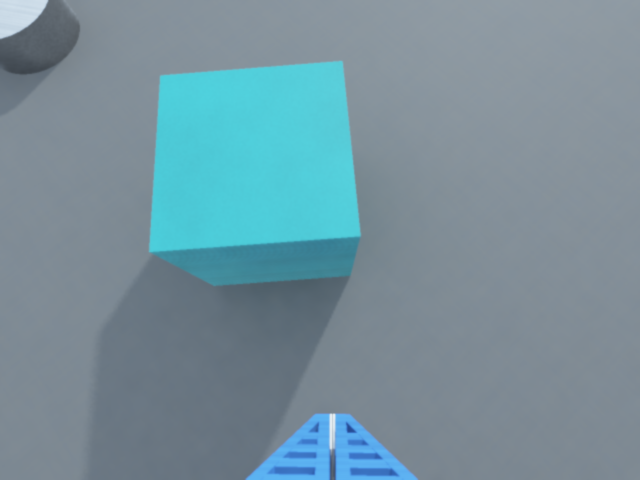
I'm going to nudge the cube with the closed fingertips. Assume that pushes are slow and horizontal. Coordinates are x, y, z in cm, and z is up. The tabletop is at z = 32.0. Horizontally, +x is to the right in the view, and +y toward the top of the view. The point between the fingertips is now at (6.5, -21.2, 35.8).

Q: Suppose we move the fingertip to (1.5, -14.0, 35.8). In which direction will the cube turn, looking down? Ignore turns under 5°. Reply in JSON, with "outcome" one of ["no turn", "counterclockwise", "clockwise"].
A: {"outcome": "clockwise"}

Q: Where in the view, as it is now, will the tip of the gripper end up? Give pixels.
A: (187, 207)

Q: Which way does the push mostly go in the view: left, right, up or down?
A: up

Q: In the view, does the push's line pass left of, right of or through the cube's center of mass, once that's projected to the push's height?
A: Left of it

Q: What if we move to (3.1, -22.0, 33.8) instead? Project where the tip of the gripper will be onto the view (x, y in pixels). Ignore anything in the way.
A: (232, 446)

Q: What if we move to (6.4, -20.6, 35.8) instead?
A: (329, 409)

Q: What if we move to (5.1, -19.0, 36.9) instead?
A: (281, 355)

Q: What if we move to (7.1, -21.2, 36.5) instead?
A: (353, 440)
